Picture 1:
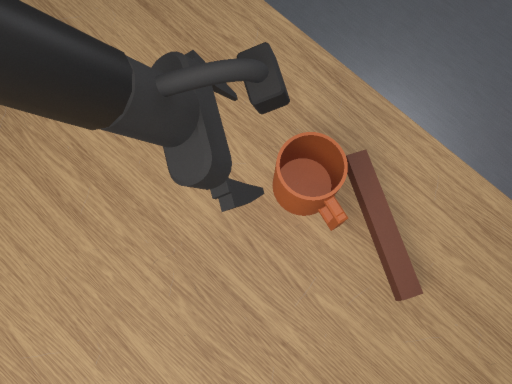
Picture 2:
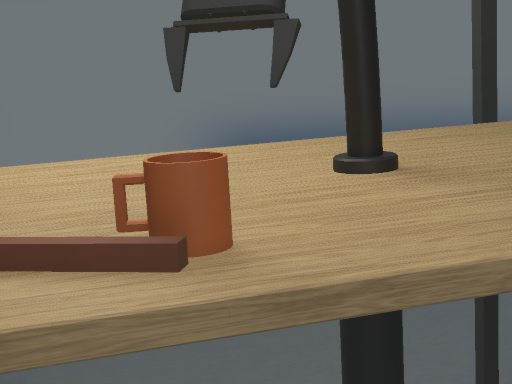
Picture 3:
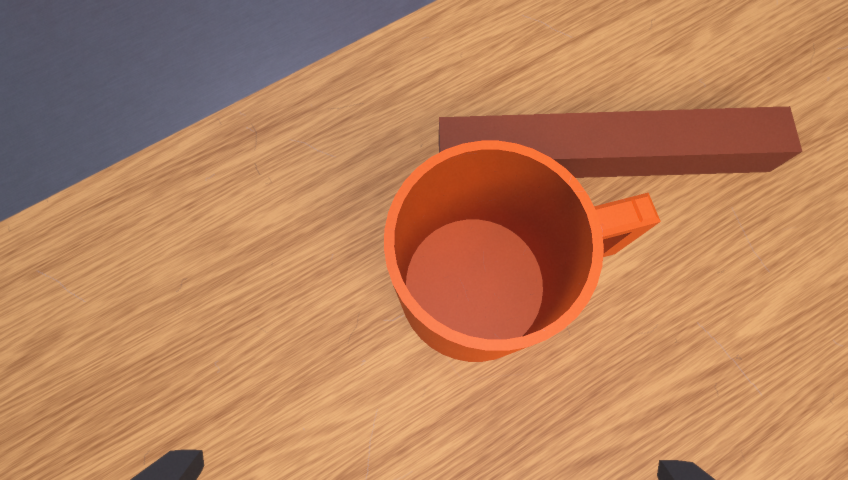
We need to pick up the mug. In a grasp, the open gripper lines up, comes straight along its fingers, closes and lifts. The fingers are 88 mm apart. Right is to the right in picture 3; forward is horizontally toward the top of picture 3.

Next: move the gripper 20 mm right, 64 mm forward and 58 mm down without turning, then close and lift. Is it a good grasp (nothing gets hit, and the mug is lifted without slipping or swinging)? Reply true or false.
true

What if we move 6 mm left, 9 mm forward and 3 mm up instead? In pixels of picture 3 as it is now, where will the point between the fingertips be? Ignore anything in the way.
[399, 413]

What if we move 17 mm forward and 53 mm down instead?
[429, 377]
